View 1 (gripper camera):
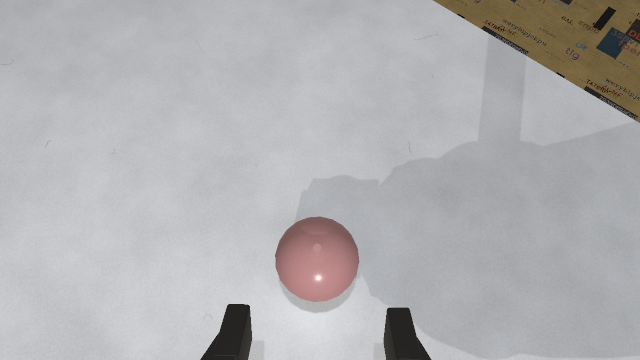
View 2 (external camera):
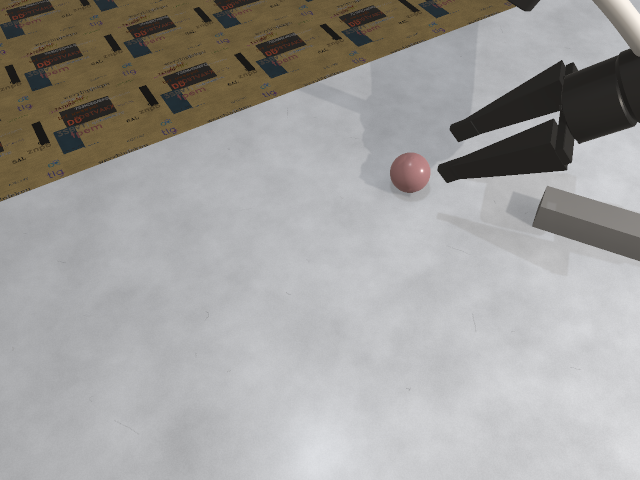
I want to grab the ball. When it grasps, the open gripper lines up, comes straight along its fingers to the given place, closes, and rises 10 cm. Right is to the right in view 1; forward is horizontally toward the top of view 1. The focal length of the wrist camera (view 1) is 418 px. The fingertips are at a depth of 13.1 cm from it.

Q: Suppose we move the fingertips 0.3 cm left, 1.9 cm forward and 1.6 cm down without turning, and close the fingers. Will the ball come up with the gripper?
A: No.

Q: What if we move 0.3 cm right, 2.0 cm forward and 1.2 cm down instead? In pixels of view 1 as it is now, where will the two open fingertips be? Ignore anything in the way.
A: (269, 266) and (386, 268)

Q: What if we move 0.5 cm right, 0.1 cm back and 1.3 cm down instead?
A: (271, 328) and (394, 331)
